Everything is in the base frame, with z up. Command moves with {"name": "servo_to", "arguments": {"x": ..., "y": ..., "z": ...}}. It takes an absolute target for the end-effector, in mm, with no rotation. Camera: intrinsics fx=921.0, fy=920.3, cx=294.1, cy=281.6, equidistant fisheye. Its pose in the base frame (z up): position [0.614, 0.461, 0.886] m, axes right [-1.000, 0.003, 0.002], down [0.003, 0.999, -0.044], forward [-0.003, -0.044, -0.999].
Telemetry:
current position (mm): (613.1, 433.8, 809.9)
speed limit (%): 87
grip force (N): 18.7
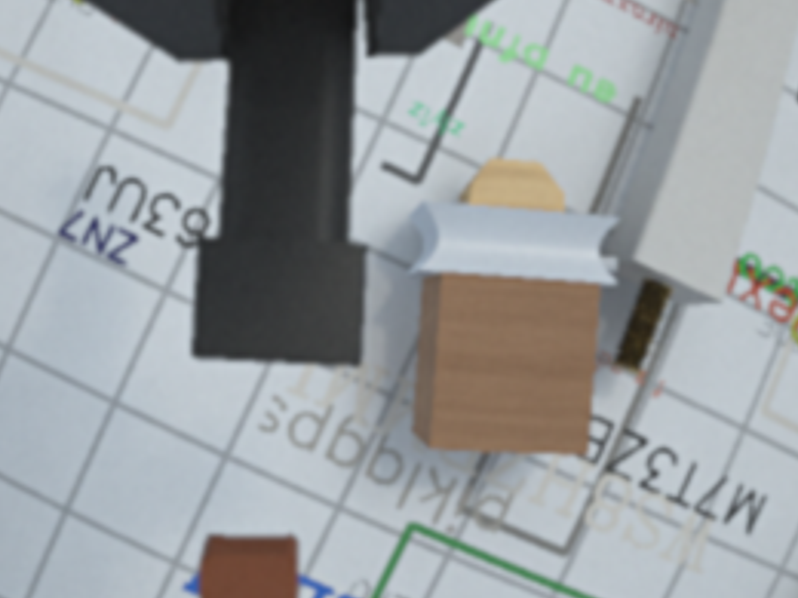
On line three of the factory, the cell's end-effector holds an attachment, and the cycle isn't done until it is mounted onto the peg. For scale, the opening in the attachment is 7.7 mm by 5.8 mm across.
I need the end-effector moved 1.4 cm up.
{"name": "servo_to", "arguments": {"x": 613.1, "y": 433.8, "z": 823.9}}
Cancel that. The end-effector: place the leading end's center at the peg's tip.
{"name": "servo_to", "arguments": {"x": 615.2, "y": 447.4, "z": 813.6}}
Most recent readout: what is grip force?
18.7 N
